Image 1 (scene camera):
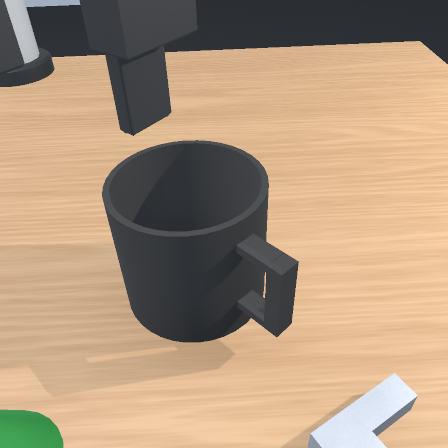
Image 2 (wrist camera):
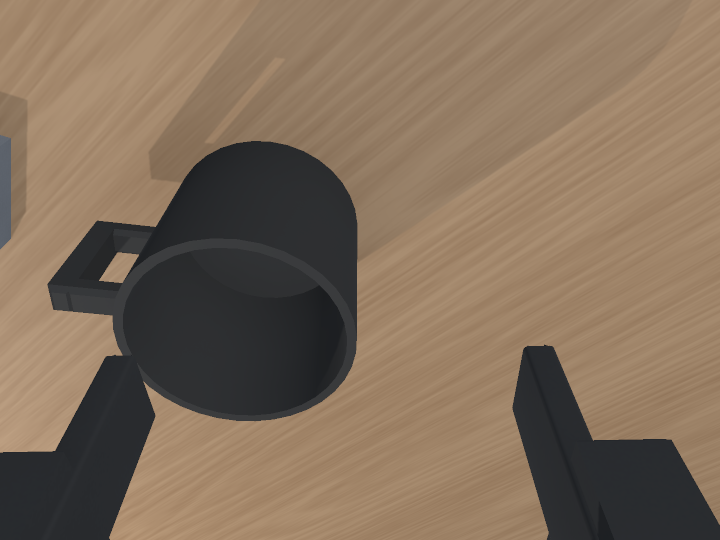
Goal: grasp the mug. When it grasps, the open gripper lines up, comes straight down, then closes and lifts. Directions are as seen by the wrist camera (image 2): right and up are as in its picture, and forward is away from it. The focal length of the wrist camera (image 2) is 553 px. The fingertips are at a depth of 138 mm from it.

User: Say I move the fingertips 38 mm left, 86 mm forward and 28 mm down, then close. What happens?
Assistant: It slips out as the fingers close.

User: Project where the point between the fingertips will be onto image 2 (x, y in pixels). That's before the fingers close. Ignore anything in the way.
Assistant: (248, 405)

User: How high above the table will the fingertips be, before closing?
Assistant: 75 mm

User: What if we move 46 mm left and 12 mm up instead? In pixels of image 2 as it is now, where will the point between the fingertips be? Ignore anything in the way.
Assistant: (148, 330)

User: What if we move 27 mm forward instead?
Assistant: (335, 361)
